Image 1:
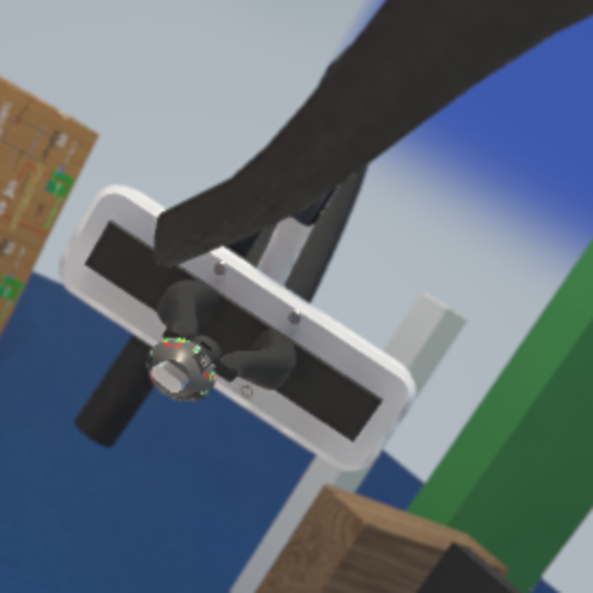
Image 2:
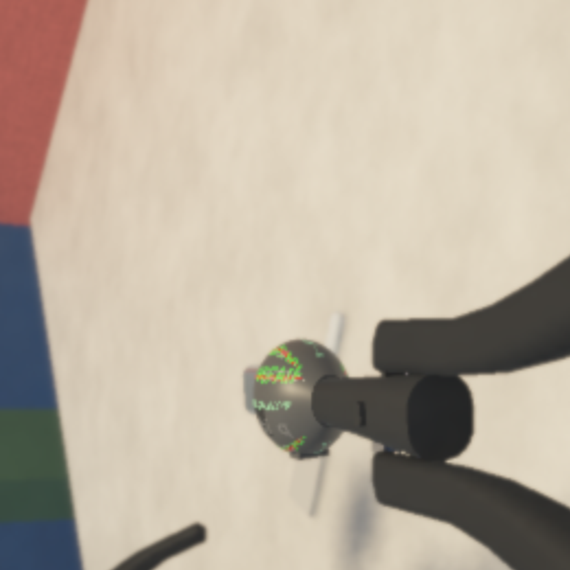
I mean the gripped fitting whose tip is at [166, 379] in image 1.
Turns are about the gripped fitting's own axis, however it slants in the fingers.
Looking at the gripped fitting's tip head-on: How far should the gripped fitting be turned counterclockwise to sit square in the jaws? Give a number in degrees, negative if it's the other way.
4

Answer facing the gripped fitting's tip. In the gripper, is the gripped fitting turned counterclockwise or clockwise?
Clockwise

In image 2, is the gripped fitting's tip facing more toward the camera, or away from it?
Away
